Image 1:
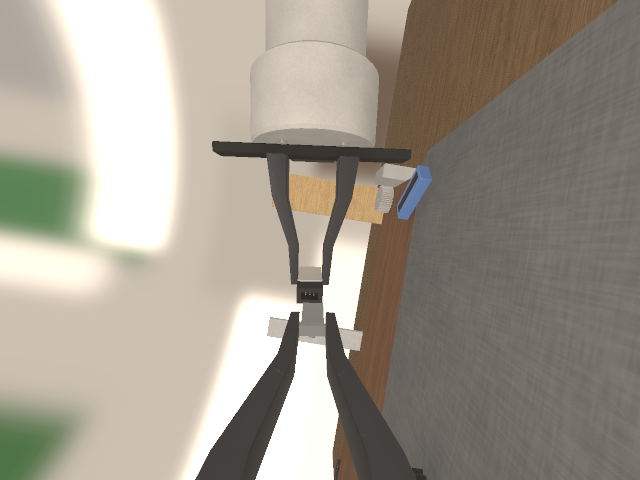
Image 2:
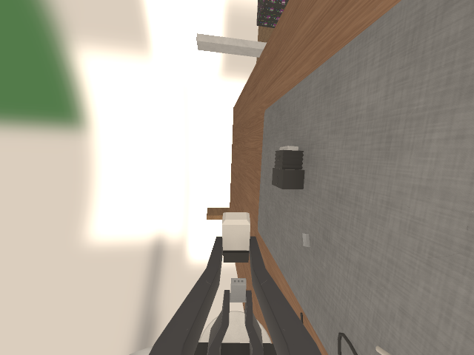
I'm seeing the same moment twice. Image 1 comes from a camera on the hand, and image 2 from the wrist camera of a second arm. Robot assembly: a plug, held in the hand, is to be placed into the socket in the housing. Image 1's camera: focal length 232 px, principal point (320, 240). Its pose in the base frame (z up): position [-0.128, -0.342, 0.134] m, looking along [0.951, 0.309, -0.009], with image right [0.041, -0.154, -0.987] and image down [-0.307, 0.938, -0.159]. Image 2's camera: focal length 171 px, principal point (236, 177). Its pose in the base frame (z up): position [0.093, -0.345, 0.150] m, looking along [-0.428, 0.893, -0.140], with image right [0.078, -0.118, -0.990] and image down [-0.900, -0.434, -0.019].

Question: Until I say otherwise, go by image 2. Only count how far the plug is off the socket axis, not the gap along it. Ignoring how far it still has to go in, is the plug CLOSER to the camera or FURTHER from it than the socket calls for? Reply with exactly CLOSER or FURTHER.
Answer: CLOSER
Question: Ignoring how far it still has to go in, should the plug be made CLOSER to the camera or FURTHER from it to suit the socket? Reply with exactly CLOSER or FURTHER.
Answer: FURTHER
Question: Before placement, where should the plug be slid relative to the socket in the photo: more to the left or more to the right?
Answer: It should be slid more to the left.
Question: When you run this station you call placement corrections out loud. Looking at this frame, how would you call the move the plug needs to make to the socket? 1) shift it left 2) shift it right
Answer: 1
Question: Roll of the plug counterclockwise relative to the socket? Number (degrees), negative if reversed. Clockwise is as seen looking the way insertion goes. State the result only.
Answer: 0
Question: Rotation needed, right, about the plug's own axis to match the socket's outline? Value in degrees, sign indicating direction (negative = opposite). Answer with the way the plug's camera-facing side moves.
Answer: 0
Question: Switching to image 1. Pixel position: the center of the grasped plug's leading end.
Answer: (313, 306)
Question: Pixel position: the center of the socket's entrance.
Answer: (309, 296)
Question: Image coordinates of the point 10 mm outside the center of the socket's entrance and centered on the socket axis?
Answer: (309, 305)
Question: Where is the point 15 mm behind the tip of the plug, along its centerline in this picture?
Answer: (312, 324)
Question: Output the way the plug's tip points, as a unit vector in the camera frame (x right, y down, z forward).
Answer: [-0.01, -0.30, 0.96]
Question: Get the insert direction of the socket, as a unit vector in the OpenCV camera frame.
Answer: [-0.03, -0.32, 0.95]
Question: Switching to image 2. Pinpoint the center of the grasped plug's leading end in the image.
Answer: (238, 281)
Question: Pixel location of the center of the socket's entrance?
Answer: (236, 255)
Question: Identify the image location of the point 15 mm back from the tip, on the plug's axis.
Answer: (237, 294)
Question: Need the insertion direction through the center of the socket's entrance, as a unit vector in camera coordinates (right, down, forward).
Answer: [0.01, -0.90, -0.44]
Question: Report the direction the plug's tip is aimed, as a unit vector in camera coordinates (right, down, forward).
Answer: [0.03, -0.91, -0.42]
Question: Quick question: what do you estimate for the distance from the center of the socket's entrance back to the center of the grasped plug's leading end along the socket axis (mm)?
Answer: 18.9 mm
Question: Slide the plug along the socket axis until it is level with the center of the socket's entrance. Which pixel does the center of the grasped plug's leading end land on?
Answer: (238, 262)
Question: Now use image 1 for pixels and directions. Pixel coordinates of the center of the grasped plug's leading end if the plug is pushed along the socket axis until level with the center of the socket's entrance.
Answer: (312, 288)
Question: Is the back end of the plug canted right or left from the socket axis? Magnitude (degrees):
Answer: left, 1°
